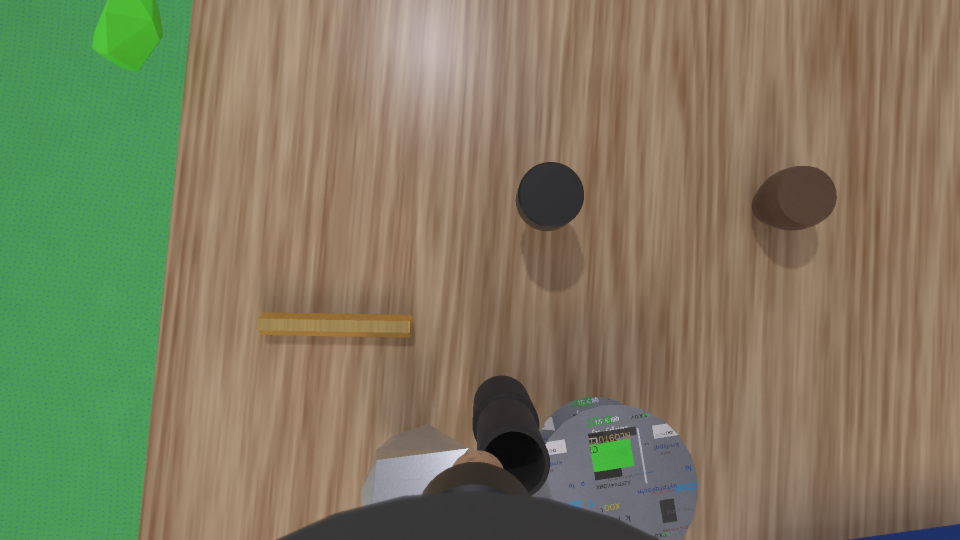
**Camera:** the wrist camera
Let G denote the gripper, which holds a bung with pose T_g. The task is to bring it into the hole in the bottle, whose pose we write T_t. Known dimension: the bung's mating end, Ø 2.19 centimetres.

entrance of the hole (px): (513, 463)
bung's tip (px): (477, 478)
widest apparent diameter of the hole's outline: 64 px
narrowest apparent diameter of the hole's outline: 63 px
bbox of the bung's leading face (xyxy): [449, 450, 505, 507]
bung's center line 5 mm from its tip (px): (477, 485)
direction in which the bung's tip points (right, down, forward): [0.02, 0.05, 1.00]
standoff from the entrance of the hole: 21 mm
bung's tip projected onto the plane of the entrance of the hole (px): (477, 453)
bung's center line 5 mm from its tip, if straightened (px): (477, 485)
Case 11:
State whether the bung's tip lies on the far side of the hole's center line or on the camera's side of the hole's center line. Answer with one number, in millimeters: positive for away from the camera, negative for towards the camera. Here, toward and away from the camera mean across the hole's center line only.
-5
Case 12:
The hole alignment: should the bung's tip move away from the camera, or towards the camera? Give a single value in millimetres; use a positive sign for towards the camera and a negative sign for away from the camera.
-5
